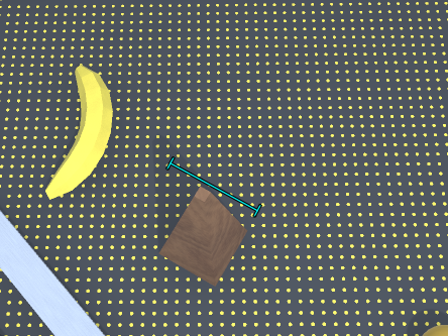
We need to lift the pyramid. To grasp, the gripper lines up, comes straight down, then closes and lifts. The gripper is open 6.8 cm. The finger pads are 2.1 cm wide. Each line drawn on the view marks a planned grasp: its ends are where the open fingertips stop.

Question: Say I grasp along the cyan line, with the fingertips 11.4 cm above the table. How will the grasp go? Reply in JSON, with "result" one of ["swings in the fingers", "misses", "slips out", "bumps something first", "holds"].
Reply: {"result": "holds"}
